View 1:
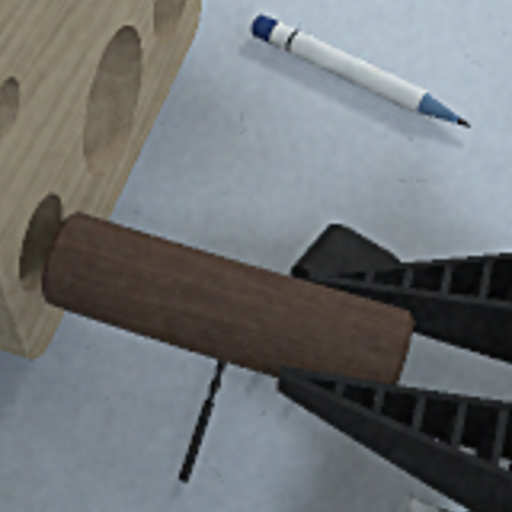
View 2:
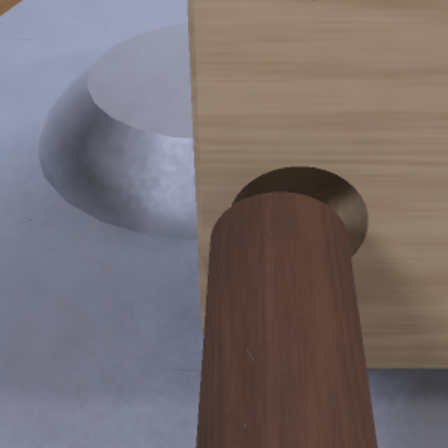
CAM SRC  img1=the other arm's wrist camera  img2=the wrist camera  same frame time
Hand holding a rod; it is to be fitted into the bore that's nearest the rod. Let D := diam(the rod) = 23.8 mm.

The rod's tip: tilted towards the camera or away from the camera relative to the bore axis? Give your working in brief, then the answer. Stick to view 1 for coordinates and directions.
If it were straight, the rod would be seen about 71° from end-on
It's seen about 75° from end-on
Its rear end leans 75 - 71 = 4° away from the camera, so its tip points towards the camera
Answer: Towards

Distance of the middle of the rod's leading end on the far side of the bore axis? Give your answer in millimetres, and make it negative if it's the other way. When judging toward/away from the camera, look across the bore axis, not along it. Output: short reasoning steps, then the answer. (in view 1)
View 1: tip at (58, 256), bore at (41, 243)
View 2: tip at (279, 238), bore at (297, 224)
Let g be the gap along the axis, d the offset away from view 1's camera, and s the offset downward in view 1
s ≈ 2.0 mm
In view 1 it looks 4.8 mm out along the axis: 0.94 g + 0.35 d = 4.8
In view 2 it looks 2.1 mm out along the axis: 0.62 g + 0.71 d + 0.33 s = 2.1
Solving: g = 6.4 mm, d = -3.6 mm
Answer: -3.6

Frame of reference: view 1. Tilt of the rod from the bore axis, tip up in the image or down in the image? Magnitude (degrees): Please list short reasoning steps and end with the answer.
Tip at (58, 256)
50 mm back along its center line: (256, 319)
If it were straight, that would be at (257, 310)
The difference has a component of 9.1 px down in the image
At about 4.29 px/mm, that's 9.1 / 4.29 = 2.1 mm
Its rear end leans asin(2.1 / 50) = 2° that way, so its tip points up in the image
Answer: 2° up
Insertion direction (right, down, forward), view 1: [-0.95, -0.21, 0.23]
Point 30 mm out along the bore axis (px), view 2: (307, 352)
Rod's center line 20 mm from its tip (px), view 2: (282, 331)
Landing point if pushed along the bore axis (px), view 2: (277, 215)
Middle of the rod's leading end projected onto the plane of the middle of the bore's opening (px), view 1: (34, 249)
